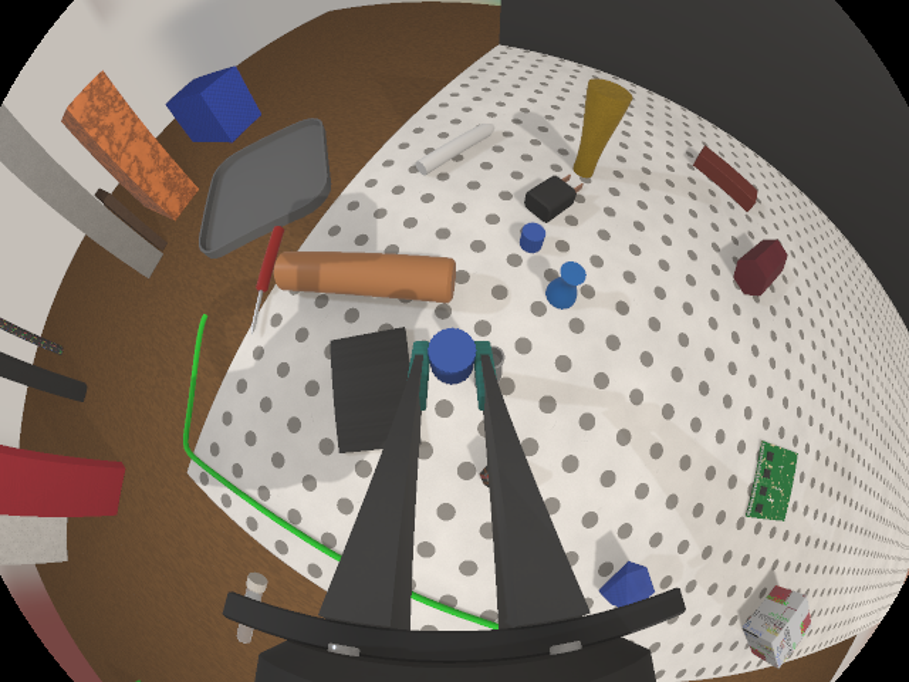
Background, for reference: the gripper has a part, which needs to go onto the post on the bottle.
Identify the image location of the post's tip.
x=492, y=356

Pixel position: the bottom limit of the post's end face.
x=493, y=368

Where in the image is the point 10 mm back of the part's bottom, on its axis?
x=452, y=354

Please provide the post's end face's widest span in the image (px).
24

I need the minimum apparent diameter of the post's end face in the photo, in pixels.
23

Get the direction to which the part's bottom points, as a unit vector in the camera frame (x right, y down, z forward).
[-0.01, 0.40, 0.92]

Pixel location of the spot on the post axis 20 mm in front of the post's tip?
x=496, y=342

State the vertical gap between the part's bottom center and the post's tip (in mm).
11.4

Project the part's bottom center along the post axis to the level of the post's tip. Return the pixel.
x=453, y=370

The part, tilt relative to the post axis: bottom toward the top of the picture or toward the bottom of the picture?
Down

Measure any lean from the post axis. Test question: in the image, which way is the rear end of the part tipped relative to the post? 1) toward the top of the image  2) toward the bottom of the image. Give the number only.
1

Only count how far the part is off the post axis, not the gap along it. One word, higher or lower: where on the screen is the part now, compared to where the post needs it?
lower

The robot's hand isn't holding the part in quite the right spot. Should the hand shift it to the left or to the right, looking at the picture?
It should shift it to the right.

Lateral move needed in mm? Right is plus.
16.4 mm
